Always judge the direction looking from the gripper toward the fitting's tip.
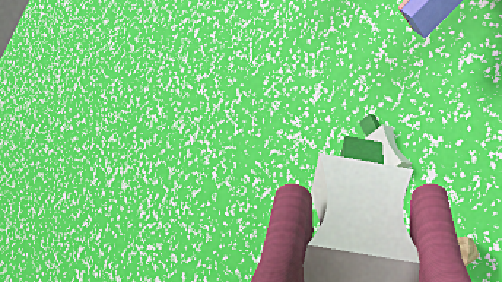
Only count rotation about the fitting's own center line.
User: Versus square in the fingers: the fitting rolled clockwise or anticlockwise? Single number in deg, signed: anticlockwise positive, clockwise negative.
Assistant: -12
